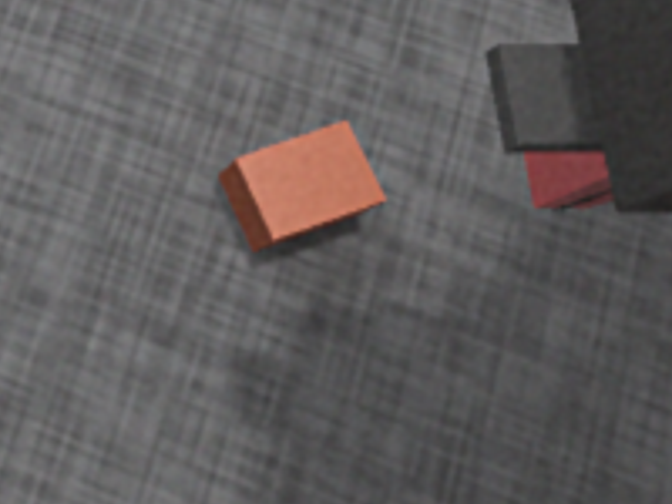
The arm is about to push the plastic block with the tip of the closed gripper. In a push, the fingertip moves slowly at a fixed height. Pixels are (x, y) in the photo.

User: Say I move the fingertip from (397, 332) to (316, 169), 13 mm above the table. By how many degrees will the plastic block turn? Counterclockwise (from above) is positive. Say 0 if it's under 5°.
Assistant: 25
